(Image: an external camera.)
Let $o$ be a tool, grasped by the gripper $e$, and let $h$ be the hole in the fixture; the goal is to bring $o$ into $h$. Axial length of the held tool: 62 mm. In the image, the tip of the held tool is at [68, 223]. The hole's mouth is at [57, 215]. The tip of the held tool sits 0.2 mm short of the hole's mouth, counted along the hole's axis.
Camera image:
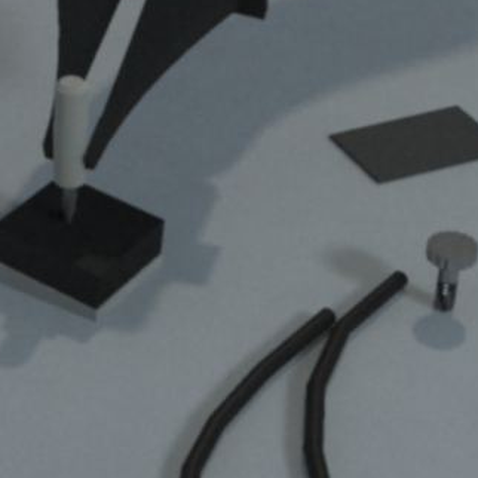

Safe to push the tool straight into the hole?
No. Swing the tool's rear end 2 degrees right and 2 degrees to the near side, pivoting on its tip. Move the tool 0.5 cm left and 0.5 cm to the far side. Then slide it straight in.
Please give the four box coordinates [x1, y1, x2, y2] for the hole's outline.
[48, 210, 66, 220]
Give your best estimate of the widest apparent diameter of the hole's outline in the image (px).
18
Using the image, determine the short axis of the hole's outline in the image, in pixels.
11
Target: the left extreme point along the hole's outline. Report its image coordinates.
[48, 214]
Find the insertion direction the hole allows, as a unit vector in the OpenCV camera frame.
[-0.08, 0.77, 0.64]
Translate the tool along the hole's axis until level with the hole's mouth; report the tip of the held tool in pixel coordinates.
[68, 223]
